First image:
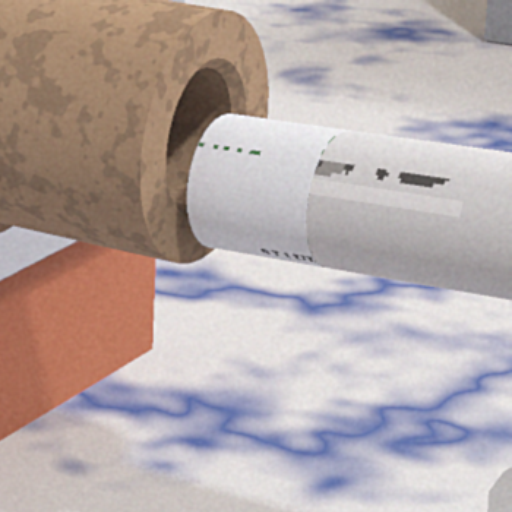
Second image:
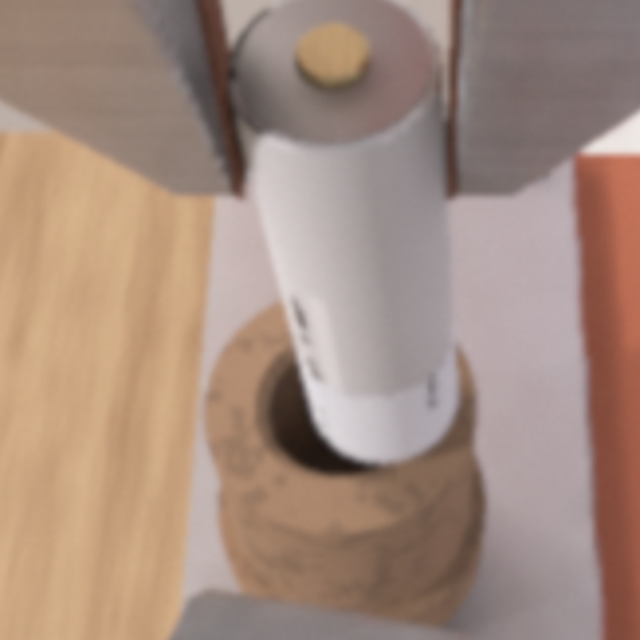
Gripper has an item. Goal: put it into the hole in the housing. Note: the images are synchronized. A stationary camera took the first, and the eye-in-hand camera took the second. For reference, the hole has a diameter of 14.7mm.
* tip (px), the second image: [384, 397]
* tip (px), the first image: [218, 180]
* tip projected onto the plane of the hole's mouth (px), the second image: [385, 403]
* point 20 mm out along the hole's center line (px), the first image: [379, 171]
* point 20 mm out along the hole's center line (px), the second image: [328, 302]
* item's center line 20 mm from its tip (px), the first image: [391, 207]
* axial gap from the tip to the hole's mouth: 1.5 mm
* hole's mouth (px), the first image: [207, 138]
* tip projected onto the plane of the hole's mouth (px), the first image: [205, 178]
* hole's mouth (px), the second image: [340, 404]

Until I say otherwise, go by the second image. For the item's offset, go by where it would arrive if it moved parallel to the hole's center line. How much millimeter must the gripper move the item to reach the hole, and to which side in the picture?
4.4 mm to the left

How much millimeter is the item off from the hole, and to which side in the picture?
4.4 mm to the right
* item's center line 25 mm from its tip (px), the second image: [364, 263]

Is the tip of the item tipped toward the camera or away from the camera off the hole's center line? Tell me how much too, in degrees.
0°
